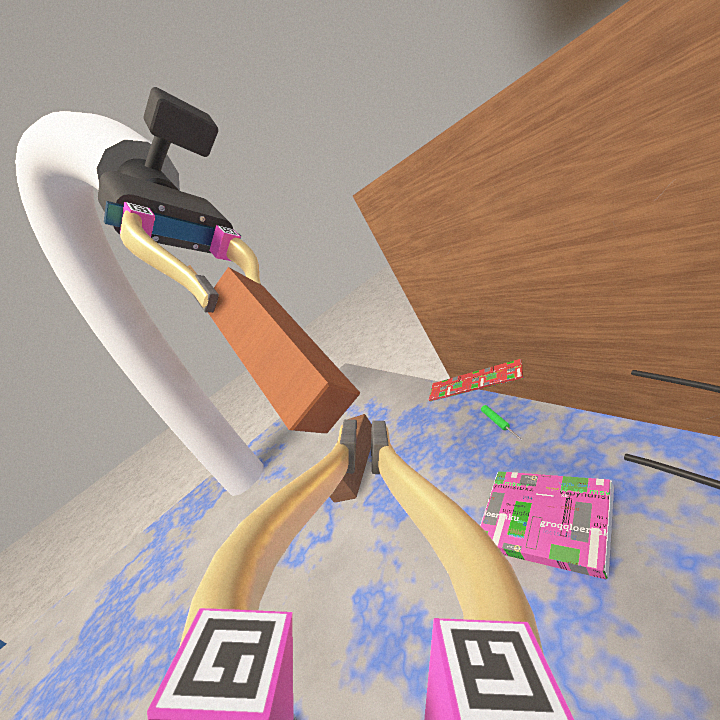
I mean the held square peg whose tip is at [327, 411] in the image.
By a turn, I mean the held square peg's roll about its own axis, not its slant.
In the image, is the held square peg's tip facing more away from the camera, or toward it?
Toward
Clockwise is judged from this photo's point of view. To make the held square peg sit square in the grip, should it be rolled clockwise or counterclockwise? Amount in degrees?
Counterclockwise, 18.6°
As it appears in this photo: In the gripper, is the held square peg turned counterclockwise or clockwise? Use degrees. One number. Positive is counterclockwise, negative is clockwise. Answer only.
-18.6
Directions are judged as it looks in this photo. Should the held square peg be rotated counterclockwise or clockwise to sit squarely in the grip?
Counterclockwise
